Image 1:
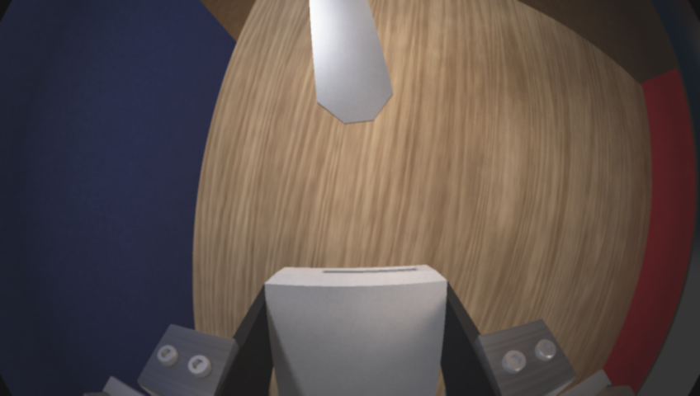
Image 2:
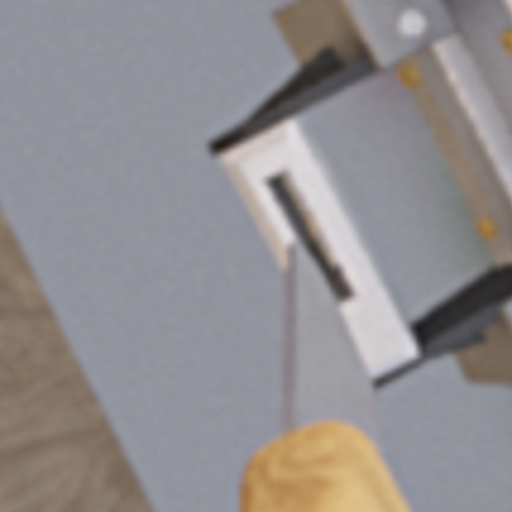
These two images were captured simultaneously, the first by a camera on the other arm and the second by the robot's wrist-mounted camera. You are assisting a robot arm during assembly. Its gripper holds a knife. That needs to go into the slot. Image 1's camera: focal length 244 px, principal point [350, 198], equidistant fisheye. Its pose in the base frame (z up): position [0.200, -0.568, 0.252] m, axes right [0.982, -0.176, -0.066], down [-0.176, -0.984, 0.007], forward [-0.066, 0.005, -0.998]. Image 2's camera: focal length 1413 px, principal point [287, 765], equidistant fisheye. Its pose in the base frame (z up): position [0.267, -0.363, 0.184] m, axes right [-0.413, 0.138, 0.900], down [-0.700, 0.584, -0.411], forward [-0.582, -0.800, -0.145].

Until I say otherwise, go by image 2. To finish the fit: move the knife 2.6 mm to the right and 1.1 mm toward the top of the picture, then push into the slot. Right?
Not yet. That move goes the wrong way. Tilt the knife's back end 7° toward the top of the picture, pivoting on its tip. Shift the knife 2.6 mm to the left and 1.1 mm toward the top of the picture. Then push it straight in.
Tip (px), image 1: [359, 122]
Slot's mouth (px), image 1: [370, 270]
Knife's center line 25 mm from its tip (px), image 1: [348, 54]
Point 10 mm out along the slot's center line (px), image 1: [370, 232]
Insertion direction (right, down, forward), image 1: [0.02, 1.00, -0.09]
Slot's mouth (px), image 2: [310, 238]
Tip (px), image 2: [329, 292]
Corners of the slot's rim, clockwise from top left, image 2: [262, 179], [286, 167], [357, 297], [333, 309]
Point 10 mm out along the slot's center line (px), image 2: [310, 248]
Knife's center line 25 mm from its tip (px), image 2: [332, 356]
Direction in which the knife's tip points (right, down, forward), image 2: [0.01, -0.61, 0.79]
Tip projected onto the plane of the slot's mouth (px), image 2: [326, 245]
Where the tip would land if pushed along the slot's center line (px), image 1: [362, 272]
